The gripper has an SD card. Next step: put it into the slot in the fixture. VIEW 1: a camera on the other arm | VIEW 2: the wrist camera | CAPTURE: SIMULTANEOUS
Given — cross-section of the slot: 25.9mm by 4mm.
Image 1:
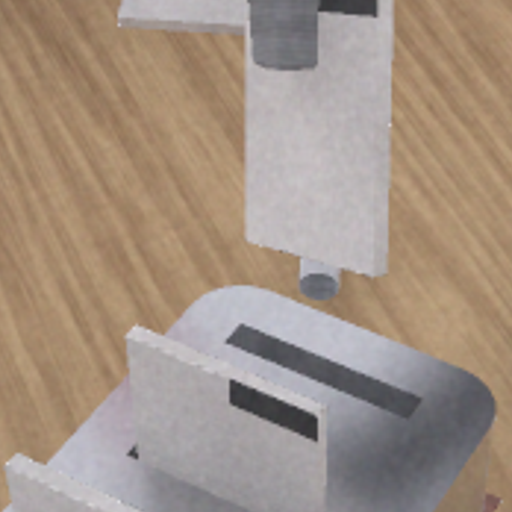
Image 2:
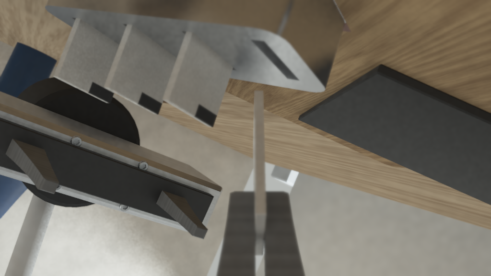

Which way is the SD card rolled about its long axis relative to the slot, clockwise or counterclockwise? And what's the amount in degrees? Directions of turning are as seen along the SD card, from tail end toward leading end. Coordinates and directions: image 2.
Clockwise, 23°

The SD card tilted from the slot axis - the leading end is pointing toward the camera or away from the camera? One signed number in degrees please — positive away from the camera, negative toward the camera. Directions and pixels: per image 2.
26

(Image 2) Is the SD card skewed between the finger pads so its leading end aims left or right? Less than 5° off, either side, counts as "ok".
ok

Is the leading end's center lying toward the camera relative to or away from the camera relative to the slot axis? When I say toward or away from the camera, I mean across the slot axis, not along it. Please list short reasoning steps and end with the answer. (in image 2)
Image 2: leading end at (257,119), slot at (276,61)
Image 1: leading end at (313,258), slot at (322,370)
Let g be the gap along the axis, d the offset away from image 2's camera, and s the offset to the right in image 2
s ≈ -0.2 mm
In image 2 it looks 15.4 mm out along the axis: 0.95 g + 0.3 d = 15.4
In image 1 it looks 13.0 mm out along the axis: 0.7 g - 0.6 d + 0.39 s = 13.0
Solving: g = 16.9 mm, d = -2.1 mm
Answer: Toward
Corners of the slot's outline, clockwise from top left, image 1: (240,323), (423,398), (408,419), (224,342)
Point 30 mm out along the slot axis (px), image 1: (325,179)
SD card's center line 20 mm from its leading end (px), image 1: (315,83)
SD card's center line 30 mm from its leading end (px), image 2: (259,228)
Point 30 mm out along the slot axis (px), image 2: (242,168)
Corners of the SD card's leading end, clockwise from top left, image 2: (254,90), (263,90), (260,144), (253,144)
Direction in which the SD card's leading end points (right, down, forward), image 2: [0.00, -0.84, 0.55]
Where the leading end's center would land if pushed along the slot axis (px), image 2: (277,59)
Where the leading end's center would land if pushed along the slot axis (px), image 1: (312,360)

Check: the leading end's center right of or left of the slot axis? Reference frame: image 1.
Left

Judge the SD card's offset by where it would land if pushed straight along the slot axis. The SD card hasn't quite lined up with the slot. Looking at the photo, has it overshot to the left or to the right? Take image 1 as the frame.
It has overshot to the left.
